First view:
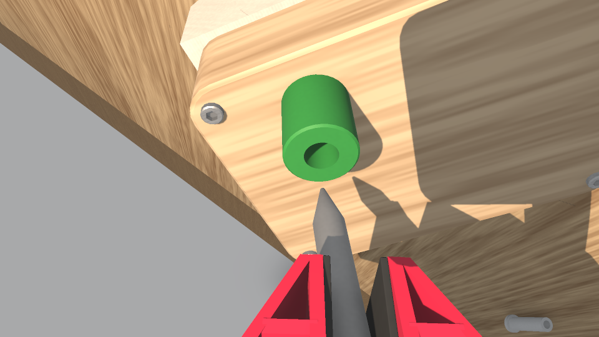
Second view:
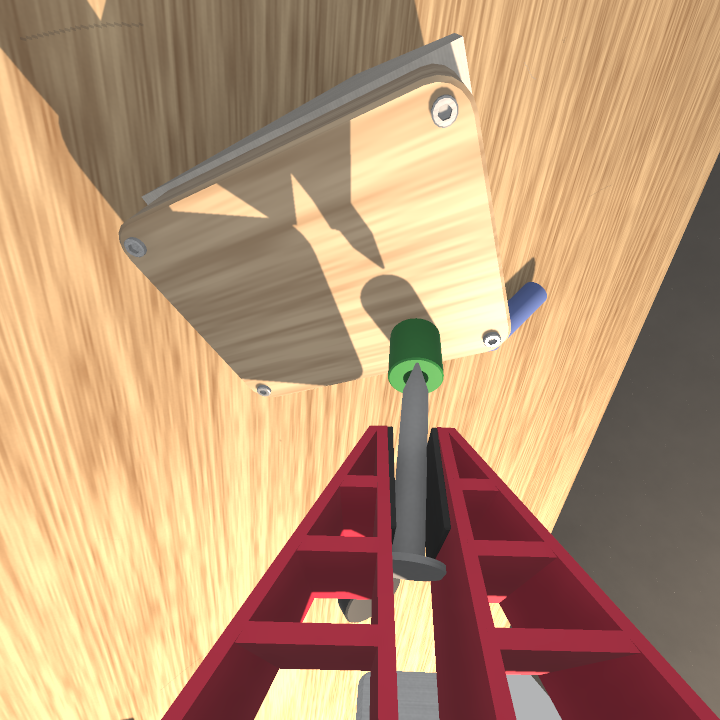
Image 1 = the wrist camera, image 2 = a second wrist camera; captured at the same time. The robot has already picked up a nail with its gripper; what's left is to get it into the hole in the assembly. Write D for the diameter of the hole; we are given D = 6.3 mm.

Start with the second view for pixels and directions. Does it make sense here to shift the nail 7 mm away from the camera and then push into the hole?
Not yet. Swing the nail's tail end 3° right and 3° towards the camera, pivoting on its tip. Then make that move, and push it straight in.
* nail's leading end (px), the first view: [322, 189]
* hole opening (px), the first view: [321, 156]
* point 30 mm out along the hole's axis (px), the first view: [339, 312]
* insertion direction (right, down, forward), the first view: [-0.04, -0.70, 0.71]
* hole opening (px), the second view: [415, 378]
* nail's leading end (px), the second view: [417, 363]
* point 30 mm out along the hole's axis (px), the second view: [417, 495]
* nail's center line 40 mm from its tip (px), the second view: [406, 553]
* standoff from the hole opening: 2 mm
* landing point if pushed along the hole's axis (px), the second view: [417, 358]
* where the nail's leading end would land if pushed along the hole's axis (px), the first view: [321, 182]
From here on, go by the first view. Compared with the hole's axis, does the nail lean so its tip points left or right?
left
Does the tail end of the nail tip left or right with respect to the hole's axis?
right
